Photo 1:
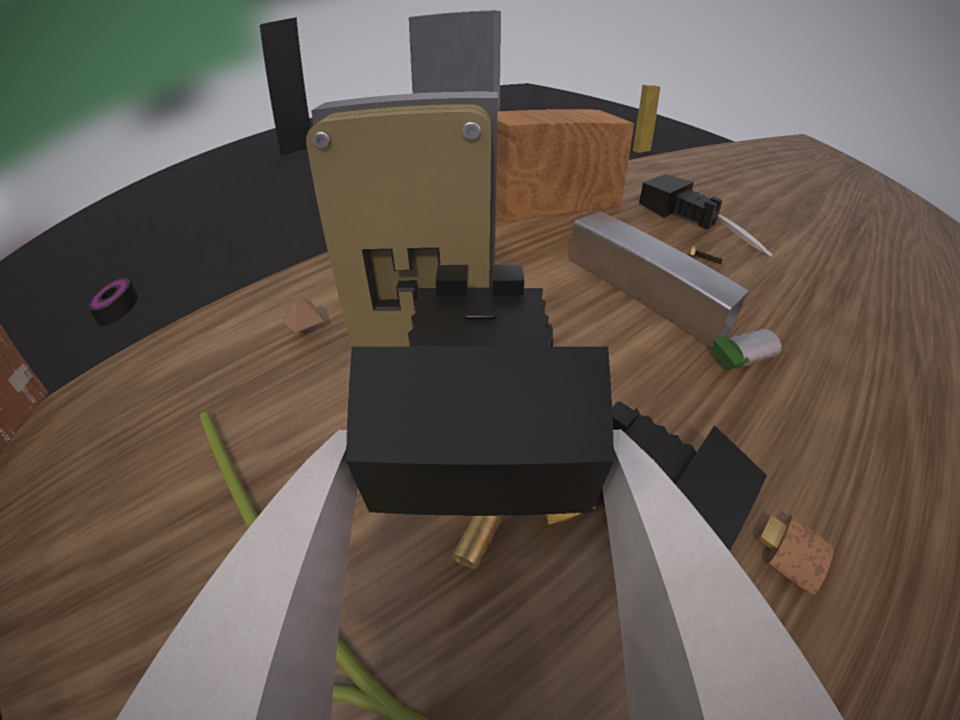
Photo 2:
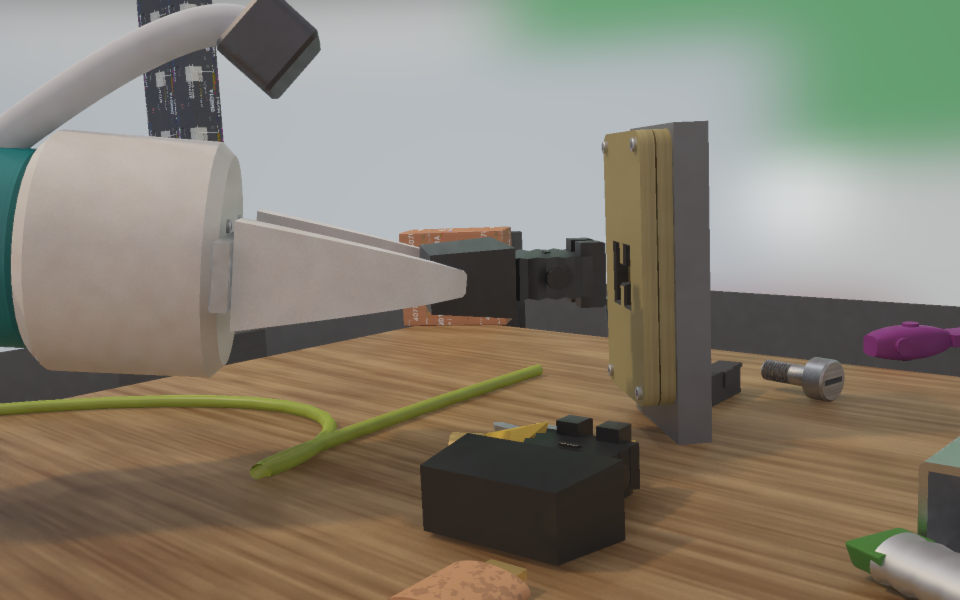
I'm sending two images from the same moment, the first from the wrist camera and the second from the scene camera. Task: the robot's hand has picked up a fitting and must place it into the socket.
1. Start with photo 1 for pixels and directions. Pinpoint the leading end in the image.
(479, 297)
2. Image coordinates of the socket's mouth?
(403, 281)
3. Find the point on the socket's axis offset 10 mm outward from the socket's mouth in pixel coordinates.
(399, 298)
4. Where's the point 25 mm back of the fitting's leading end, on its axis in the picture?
(479, 352)
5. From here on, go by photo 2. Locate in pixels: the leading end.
(597, 271)
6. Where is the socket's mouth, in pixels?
(621, 274)
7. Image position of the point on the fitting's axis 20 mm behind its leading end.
(546, 273)
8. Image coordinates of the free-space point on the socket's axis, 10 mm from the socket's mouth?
(598, 276)
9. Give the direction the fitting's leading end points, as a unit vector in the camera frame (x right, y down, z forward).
[0.99, -0.04, 0.13]
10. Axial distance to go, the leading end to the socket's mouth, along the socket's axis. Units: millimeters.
17 mm
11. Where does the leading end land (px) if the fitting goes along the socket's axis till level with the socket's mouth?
(640, 268)
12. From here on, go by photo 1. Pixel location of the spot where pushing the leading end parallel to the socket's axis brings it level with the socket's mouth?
(480, 268)
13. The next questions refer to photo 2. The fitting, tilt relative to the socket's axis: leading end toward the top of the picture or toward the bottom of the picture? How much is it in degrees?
Down, 1°
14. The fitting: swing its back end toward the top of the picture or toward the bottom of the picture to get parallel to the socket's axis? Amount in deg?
Down, 1°
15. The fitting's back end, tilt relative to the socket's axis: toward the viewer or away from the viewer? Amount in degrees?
Toward, 1°
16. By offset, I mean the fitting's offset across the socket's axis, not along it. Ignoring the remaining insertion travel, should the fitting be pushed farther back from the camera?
Yes.
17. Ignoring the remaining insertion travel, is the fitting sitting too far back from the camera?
No.
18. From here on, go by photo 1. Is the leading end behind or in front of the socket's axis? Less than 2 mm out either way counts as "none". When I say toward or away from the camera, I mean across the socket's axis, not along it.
In front
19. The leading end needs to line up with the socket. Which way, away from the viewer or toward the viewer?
Away
